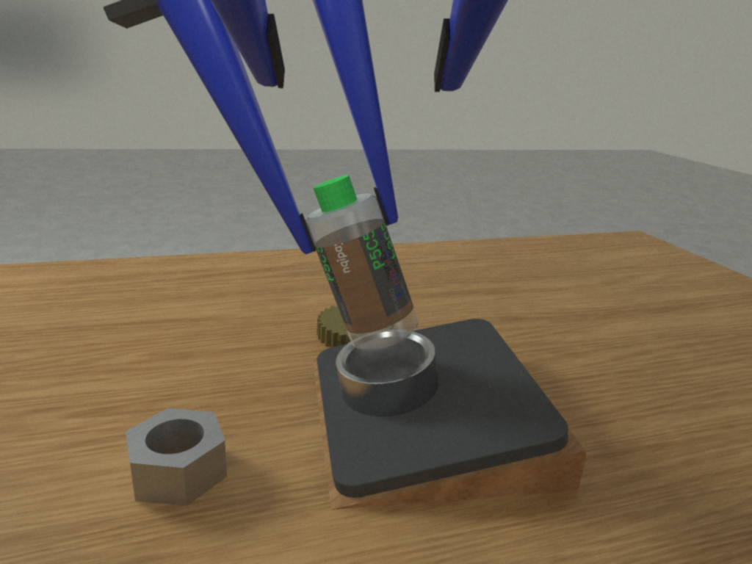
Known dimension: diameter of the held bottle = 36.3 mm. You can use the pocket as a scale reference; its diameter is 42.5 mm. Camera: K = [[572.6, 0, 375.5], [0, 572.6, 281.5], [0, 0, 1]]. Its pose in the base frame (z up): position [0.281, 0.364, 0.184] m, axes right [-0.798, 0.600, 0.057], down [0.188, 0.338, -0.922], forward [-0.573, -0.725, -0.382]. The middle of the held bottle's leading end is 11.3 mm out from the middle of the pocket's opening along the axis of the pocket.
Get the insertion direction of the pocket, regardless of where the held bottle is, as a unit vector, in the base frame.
[-0.17, 0.09, -0.98]
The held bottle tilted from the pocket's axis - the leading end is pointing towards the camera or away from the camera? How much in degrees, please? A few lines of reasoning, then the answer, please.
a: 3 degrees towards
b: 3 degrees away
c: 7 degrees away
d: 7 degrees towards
If it were straight, the held bottle would be seen about 61° from end-on
It's seen about 68° from end-on
Its tail end leans 68 - 61 = 7° away from the camera, so its leading end points towards the camera
Final answer: d
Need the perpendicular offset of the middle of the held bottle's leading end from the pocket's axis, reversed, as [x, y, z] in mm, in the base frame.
[1.9, -0.7, -0.4]
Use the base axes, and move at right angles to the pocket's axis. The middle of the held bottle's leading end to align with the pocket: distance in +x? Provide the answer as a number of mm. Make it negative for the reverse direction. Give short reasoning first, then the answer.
Move right ≈ -2.0 mm, along [-0.82, 0.54, 0.19]
Move away from the camera ≈ -0.4 mm, along [-0.55, -0.83, 0.02]
x: -2.0 × -0.82 + -0.4 × -0.55 = 1.9 mm
Final answer: 1.9
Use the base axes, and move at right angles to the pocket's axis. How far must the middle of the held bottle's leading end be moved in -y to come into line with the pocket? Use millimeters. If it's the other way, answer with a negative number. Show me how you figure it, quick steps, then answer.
Move right ≈ -2.0 mm, along [-0.82, 0.54, 0.19]
Move away from the camera ≈ -0.4 mm, along [-0.55, -0.83, 0.02]
y: -2.0 × 0.54 + -0.4 × -0.83 = -0.7 mm
Final answer: 0.7
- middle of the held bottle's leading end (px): (386, 334)
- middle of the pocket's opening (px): (385, 354)
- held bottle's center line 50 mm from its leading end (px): (353, 245)
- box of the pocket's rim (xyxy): [345, 333, 425, 377]
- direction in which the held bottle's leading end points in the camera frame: [0.32, 0.90, 0.29]
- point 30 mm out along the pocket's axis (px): (377, 303)
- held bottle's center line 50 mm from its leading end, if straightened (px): (372, 244)
